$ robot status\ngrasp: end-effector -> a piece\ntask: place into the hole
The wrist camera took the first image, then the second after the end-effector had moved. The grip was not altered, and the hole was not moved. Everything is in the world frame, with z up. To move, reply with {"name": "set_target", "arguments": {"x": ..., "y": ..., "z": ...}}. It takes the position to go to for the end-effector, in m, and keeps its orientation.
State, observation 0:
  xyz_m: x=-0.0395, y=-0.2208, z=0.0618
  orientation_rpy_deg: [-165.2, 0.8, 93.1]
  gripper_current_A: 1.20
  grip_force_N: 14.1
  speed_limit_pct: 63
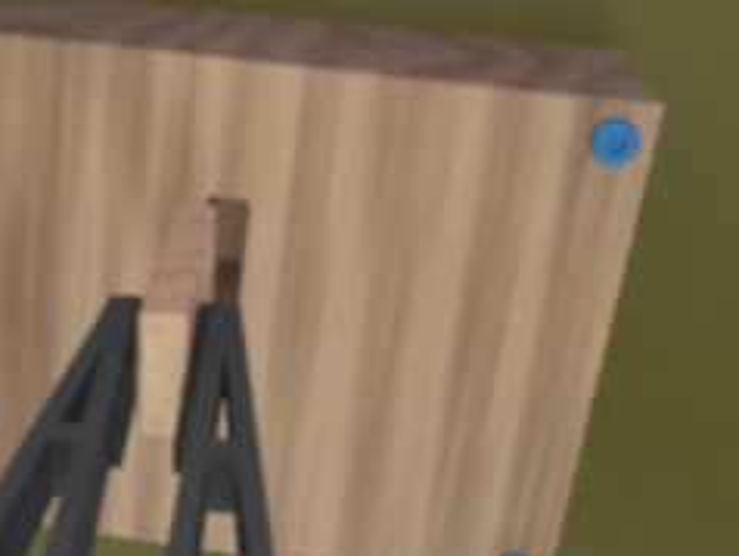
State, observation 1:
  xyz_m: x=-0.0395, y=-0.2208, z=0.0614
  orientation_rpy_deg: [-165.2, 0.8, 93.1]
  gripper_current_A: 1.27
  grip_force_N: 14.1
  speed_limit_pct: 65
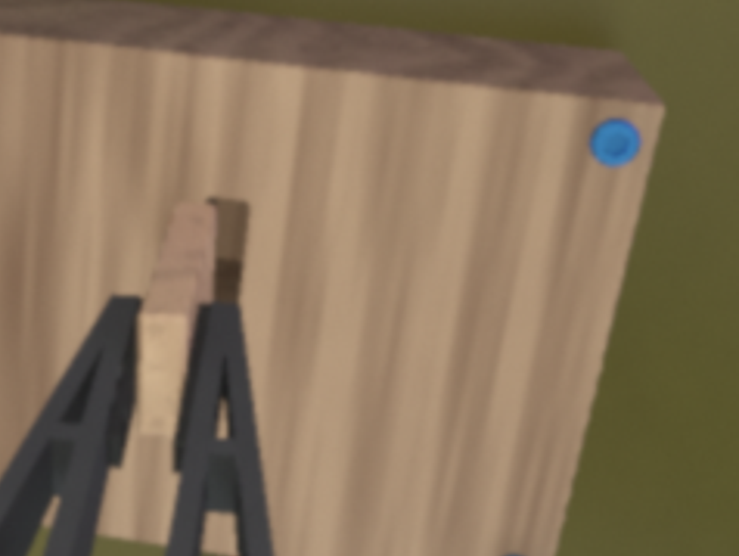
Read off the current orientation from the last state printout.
[-165.2, 0.8, 93.1]

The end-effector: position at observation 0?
x=-0.0395, y=-0.2208, z=0.0618
